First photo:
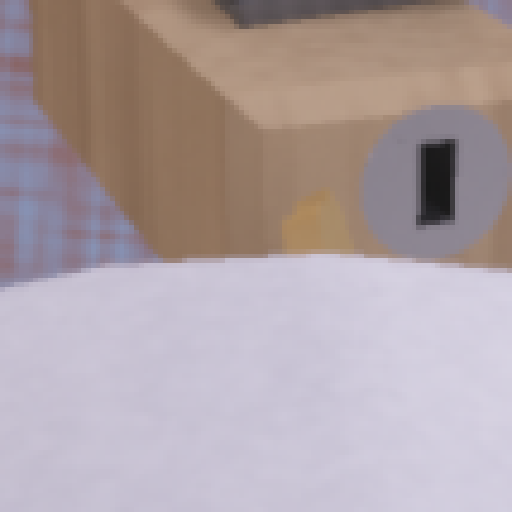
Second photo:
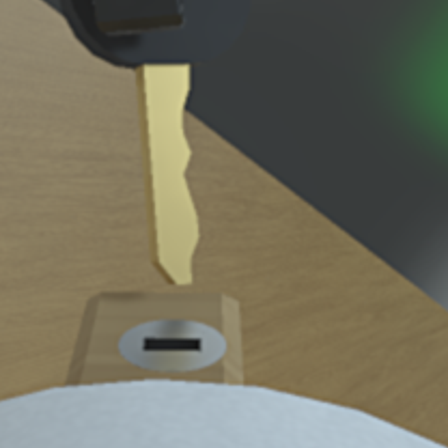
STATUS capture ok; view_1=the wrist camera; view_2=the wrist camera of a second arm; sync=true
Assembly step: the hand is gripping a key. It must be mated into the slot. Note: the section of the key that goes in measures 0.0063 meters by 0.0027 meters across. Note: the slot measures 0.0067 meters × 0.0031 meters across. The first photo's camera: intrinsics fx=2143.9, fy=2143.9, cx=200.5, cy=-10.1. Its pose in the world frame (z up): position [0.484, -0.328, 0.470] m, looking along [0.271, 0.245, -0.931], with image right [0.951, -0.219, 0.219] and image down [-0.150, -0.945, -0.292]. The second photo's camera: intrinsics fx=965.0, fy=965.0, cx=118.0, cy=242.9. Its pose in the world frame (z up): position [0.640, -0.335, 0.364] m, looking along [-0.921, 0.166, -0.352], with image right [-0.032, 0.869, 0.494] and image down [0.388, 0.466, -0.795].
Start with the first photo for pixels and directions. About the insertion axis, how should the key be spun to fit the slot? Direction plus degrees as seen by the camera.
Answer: CW 28°
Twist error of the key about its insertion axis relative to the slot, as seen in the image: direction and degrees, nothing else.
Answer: counterclockwise 28°
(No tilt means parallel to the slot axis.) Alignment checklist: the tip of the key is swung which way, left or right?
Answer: right
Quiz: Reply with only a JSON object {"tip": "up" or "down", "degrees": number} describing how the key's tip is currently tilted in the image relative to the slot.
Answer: {"tip": "up", "degrees": 5}
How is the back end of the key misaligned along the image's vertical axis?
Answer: Tilted down
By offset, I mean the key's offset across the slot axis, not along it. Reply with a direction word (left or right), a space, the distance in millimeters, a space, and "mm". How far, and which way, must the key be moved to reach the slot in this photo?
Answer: right 10.5 mm
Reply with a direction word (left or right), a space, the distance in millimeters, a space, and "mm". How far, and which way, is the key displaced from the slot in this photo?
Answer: left 10.5 mm
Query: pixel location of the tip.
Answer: (318, 205)
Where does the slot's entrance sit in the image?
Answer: (436, 182)
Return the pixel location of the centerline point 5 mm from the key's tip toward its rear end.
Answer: (317, 236)
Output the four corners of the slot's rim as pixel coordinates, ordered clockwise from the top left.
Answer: (417, 142), (455, 138), (454, 221), (417, 226)
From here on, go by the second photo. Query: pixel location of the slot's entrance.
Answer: (172, 344)
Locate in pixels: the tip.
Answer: (179, 283)
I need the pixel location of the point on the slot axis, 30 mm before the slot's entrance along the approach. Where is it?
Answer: (170, 86)
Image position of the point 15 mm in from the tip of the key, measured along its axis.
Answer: (170, 161)
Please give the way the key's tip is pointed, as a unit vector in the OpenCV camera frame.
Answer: [0.08, 1.00, 0.02]
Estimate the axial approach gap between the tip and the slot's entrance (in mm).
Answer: 2.8
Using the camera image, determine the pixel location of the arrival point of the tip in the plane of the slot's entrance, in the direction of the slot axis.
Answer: (179, 303)
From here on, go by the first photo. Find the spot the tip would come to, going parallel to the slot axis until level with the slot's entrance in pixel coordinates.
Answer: (304, 192)
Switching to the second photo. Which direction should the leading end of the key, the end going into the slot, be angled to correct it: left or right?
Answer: left
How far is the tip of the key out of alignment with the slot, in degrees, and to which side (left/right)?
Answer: 4 degrees, right
